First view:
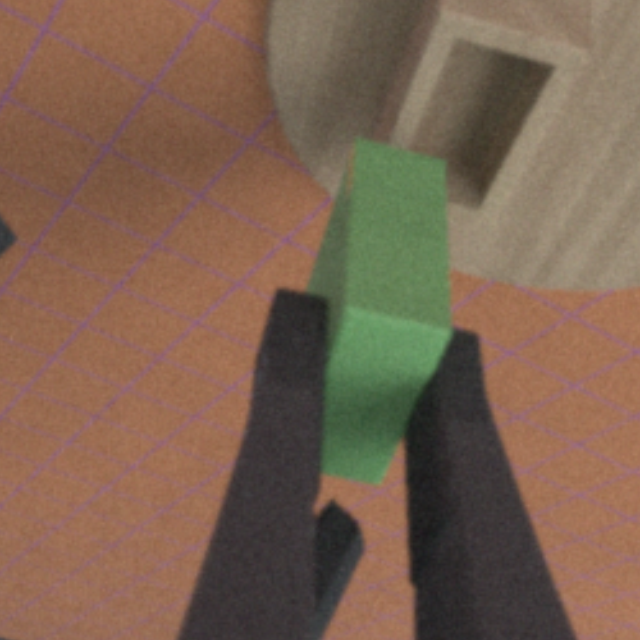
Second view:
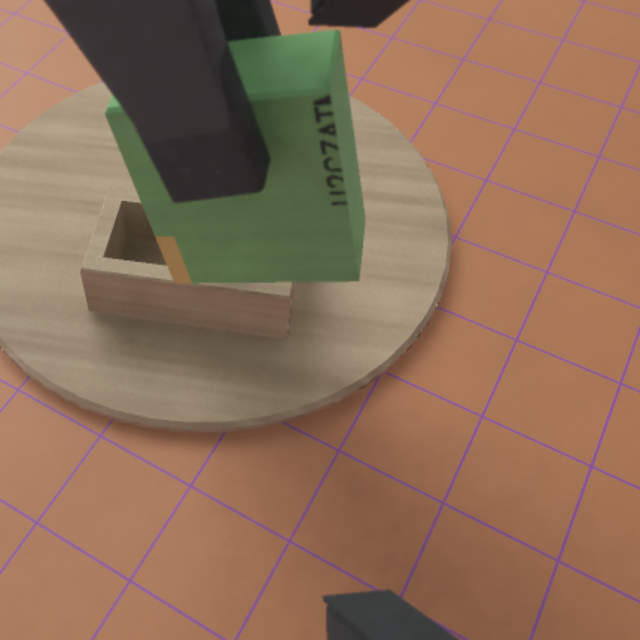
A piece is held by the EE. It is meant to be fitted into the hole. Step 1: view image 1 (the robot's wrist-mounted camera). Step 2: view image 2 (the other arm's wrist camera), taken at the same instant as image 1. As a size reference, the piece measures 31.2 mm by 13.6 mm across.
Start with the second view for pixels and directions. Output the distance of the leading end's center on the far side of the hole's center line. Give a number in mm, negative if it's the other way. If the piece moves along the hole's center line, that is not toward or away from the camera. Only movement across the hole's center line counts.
-12.2
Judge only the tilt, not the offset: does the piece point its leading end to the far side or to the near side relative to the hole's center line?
near side
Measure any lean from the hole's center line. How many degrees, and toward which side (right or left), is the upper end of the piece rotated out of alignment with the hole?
13° to the left
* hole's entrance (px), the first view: (467, 131)
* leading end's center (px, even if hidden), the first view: (370, 228)
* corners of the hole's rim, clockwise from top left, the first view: (455, 37), (556, 66), (478, 210), (391, 187)
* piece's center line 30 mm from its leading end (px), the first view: (365, 363)
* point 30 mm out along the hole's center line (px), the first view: (455, 290)
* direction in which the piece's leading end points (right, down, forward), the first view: [0.03, -0.70, 0.72]
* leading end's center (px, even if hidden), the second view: (269, 254)
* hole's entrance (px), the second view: (194, 238)
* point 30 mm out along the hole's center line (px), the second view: (190, 116)
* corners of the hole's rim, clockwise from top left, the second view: (121, 200), (284, 220), (274, 280), (102, 257)
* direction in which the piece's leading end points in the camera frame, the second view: [0.27, 0.62, 0.73]
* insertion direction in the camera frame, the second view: [0.05, 0.59, 0.80]
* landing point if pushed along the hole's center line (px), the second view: (266, 290)
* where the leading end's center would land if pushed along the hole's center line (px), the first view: (377, 179)
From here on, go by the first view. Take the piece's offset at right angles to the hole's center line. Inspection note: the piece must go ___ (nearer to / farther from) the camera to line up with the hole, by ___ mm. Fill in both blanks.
Nearer to, 12.7 mm
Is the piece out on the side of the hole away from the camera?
Yes
